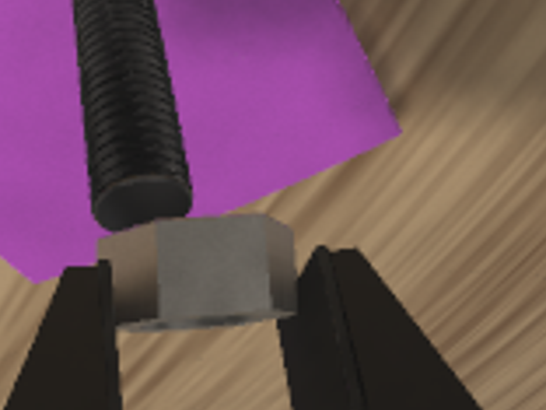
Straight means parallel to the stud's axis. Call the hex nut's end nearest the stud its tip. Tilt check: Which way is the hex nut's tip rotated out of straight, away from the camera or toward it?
The tip is rotated 24° toward the camera.

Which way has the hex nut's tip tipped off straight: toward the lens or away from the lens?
Toward the lens, by 24°.

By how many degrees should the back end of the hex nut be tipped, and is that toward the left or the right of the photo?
6°, toward the right.

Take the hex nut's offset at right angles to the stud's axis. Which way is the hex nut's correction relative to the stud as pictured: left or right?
Left

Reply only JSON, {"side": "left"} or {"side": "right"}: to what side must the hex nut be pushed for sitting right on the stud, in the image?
{"side": "left"}
